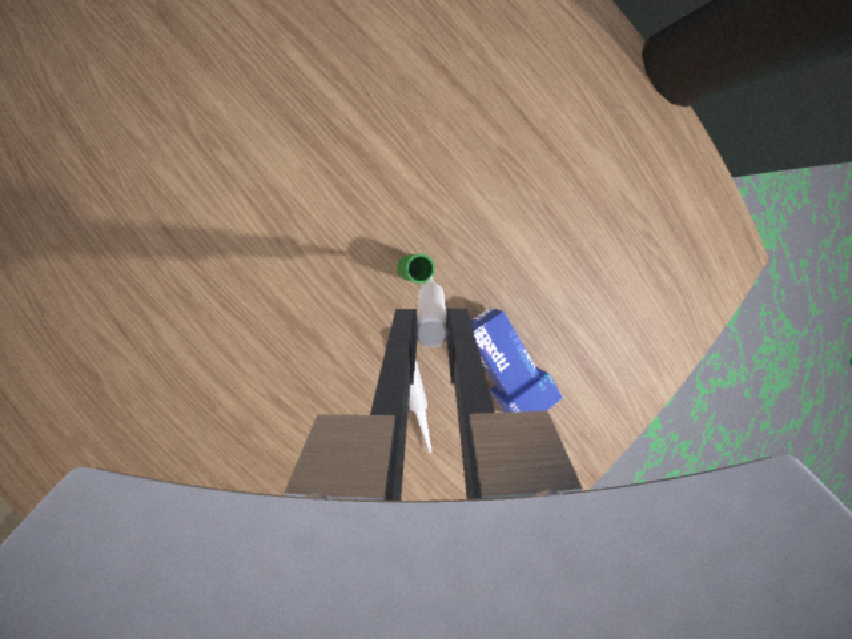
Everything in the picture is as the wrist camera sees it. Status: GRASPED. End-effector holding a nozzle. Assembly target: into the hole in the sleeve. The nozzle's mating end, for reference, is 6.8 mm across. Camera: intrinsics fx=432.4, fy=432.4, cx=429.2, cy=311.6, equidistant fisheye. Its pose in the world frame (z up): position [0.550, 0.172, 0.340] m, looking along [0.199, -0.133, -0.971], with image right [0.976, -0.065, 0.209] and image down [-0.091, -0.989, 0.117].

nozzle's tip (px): [431, 277]
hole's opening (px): [420, 268]
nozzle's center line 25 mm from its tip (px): [431, 288]
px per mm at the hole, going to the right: 1.7
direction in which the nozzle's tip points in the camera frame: [0.00, -0.31, 0.95]
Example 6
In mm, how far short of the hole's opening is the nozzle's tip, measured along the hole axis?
Can't tell exactly when looking along the axis: roughly 3 to 29 mm. A look from the side would help.
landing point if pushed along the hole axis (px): [428, 276]
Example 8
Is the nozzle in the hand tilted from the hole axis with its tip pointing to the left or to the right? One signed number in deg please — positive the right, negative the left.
+11.9
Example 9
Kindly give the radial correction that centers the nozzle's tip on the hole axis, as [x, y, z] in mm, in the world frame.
[-4.1, 4.9, 0.0]
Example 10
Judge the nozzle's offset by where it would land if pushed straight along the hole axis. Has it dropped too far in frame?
Yes
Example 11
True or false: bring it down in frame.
False
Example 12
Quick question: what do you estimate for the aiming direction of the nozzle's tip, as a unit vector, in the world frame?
[0.22, 0.18, -0.96]
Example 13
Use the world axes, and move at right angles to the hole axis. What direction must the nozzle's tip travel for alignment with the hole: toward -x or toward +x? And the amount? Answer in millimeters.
4.1 mm -x
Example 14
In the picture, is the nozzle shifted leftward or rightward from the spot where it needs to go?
It's shifted rightward.
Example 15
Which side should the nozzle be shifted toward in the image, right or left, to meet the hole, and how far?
Left, 4.5 mm
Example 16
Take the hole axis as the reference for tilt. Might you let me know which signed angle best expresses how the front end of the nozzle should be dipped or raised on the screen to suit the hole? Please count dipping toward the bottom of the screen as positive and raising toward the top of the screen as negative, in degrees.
+11.1°
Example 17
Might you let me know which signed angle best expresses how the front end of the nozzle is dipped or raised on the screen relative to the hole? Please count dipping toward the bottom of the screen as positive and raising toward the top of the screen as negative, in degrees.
-11.1°
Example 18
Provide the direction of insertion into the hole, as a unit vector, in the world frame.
[0.00, 0.00, -1.00]
